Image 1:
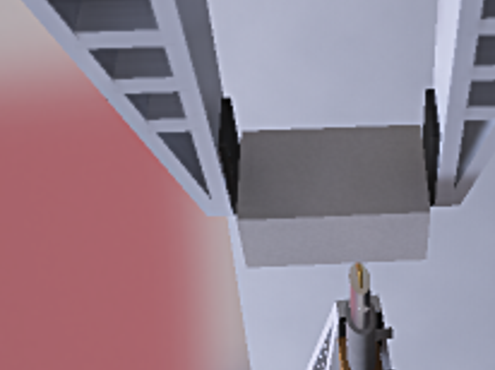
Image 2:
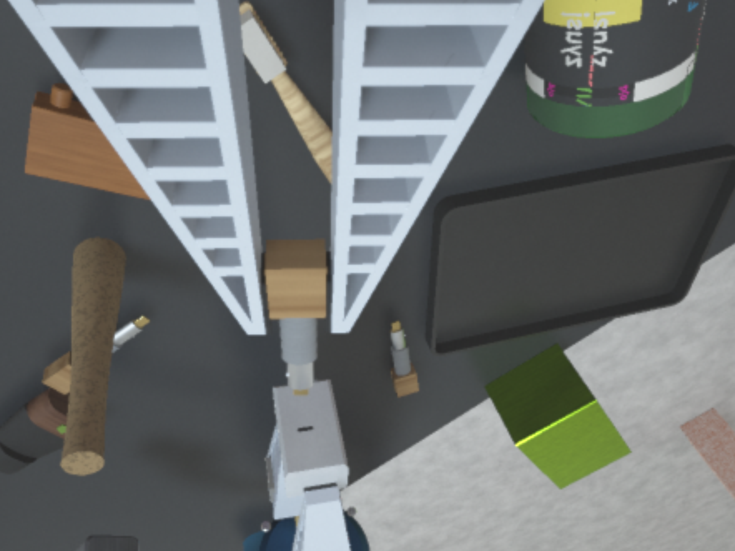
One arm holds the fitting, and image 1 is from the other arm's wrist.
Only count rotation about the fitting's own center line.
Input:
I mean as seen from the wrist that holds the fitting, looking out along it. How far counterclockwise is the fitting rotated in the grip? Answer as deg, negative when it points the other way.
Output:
0
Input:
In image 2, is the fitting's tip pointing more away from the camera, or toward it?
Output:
Away
